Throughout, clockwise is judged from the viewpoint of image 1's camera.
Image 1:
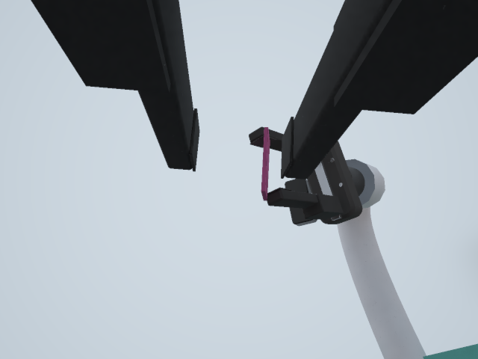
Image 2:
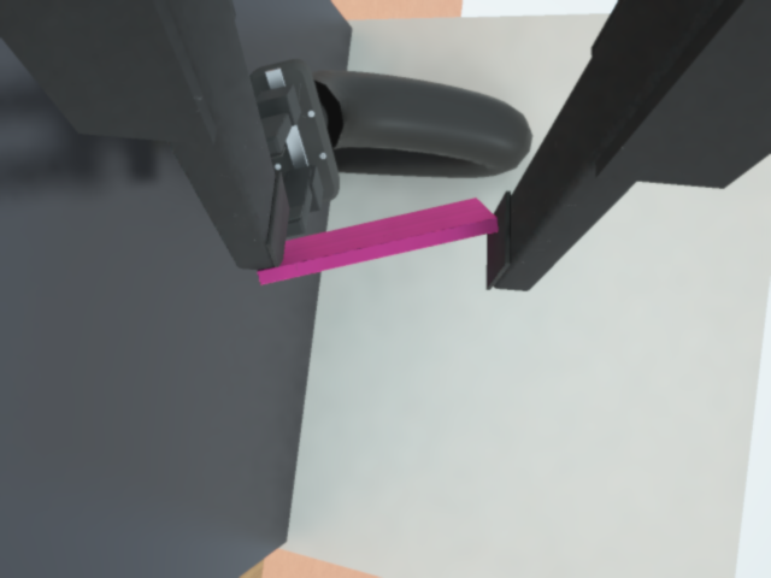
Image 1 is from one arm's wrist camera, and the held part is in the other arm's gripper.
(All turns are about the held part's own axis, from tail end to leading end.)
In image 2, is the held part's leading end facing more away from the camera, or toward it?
away
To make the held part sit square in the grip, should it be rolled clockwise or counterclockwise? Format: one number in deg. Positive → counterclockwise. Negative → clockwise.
18
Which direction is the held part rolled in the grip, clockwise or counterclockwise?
clockwise
